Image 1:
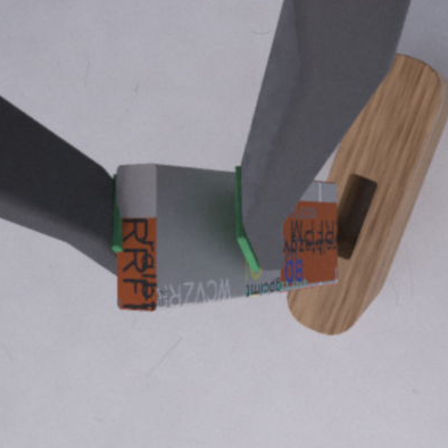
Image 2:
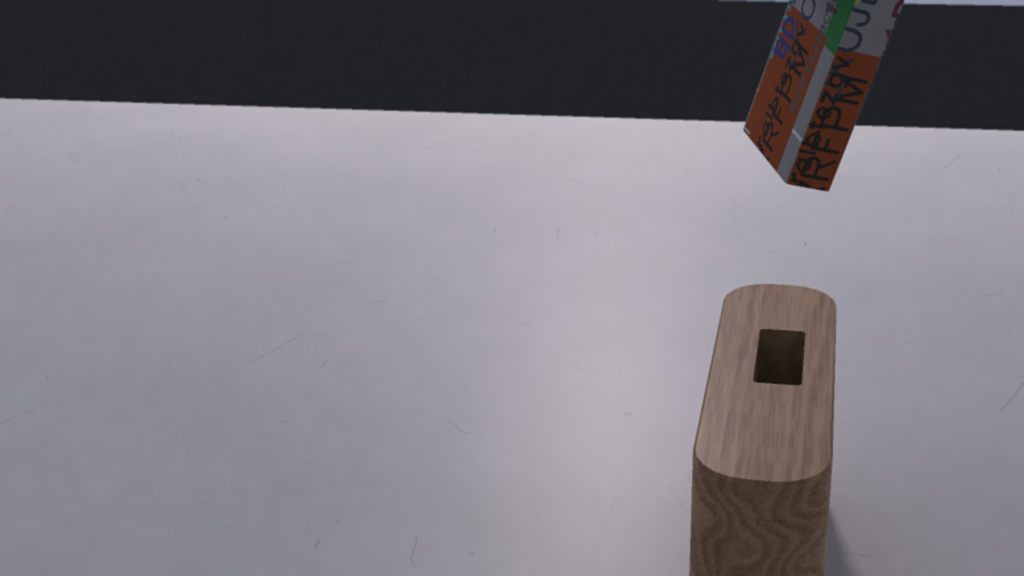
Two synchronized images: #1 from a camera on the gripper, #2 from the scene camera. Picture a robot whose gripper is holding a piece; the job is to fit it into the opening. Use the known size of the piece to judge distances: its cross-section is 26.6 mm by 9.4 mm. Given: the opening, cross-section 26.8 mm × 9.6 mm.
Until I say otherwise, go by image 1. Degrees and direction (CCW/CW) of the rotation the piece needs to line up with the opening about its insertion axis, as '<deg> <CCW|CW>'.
23 CW
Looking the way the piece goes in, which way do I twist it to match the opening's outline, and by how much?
Clockwise, 23°
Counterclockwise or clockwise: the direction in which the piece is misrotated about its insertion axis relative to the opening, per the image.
counterclockwise
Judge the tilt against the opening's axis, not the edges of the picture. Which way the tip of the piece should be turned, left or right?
It should be turned to the left.
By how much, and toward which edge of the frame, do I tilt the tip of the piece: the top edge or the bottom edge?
7° toward the top edge
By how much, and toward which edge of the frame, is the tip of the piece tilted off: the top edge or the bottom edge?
7° toward the bottom edge
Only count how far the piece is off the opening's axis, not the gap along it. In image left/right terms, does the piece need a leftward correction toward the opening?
Yes
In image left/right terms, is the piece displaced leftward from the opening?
No
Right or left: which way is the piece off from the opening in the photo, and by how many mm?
Right, 1.4 mm
